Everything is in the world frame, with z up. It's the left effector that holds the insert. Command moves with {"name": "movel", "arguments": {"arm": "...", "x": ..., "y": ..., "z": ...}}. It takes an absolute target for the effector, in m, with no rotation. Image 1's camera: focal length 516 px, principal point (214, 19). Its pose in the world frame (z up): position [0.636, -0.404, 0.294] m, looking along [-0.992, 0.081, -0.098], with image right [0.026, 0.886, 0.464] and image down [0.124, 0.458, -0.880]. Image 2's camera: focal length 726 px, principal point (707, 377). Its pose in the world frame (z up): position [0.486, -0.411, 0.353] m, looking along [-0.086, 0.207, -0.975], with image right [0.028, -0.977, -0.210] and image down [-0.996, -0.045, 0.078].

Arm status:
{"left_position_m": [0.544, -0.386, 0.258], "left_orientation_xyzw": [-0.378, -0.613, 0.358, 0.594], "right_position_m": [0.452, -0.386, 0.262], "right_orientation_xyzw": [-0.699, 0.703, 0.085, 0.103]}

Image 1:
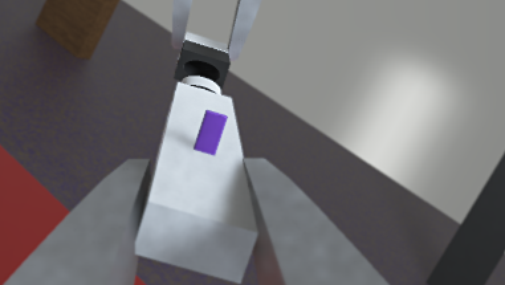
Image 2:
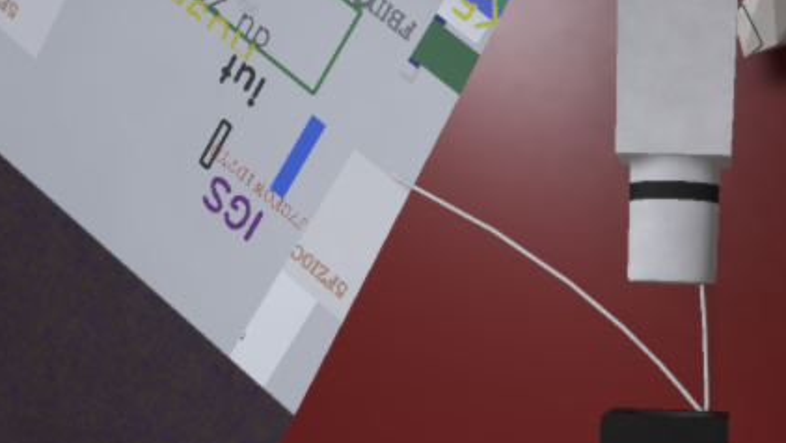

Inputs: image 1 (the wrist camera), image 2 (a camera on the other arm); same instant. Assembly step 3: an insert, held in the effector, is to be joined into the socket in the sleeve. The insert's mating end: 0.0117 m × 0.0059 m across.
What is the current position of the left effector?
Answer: [0.544, -0.386, 0.258]
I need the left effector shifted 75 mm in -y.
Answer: {"name": "movel", "arguments": {"arm": "left", "x": 0.544, "y": -0.461, "z": 0.258}}
